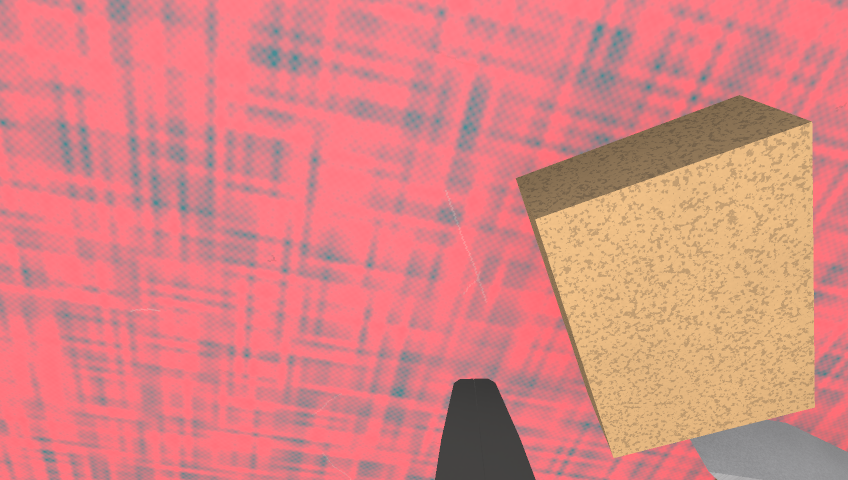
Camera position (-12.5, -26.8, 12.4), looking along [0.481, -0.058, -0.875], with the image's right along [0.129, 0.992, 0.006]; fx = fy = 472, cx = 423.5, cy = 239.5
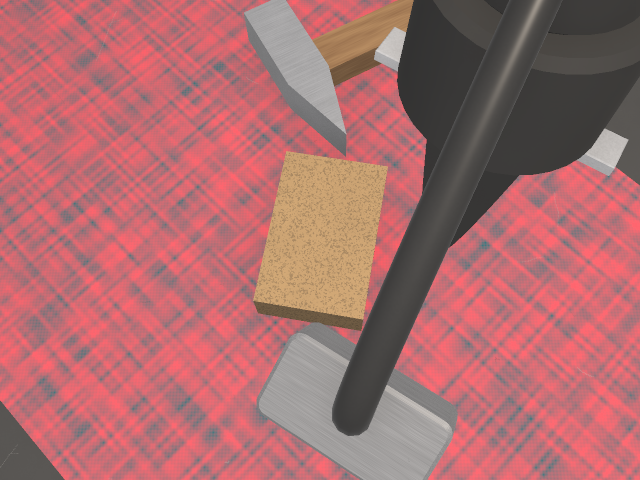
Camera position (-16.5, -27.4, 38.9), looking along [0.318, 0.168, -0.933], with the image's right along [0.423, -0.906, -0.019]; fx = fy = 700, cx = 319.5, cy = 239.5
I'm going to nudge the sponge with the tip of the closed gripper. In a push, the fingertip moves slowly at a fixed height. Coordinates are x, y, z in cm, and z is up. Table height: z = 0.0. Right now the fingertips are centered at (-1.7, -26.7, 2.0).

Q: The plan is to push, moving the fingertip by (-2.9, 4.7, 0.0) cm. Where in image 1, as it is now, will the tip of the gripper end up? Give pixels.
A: (642, 288)

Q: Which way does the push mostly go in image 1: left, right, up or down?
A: right

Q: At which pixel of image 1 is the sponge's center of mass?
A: (669, 296)

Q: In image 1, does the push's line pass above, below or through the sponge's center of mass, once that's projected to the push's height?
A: Above it

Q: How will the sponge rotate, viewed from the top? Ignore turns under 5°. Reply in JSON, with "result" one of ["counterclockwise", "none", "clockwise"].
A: {"result": "clockwise"}

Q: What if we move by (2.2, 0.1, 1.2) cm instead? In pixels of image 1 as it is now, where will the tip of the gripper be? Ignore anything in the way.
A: (486, 465)

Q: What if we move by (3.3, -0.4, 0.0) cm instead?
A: (468, 455)

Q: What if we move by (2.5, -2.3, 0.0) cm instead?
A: (410, 444)

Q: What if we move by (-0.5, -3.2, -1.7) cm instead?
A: (371, 344)
